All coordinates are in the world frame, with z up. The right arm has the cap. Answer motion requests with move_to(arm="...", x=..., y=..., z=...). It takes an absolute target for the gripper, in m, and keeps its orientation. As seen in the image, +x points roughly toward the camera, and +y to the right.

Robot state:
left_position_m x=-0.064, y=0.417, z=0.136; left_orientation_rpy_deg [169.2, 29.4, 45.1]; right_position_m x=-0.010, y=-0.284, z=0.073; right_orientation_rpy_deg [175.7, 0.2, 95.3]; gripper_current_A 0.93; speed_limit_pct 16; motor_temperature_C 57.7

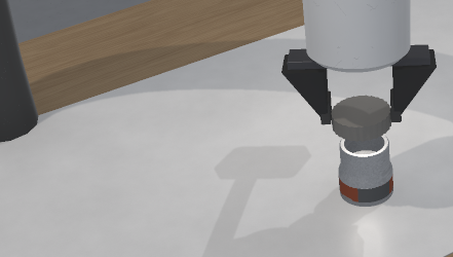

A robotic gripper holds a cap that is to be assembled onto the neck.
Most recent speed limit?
16%
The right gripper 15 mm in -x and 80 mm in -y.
move_to(arm="right", x=-0.025, y=-0.364, z=0.073)
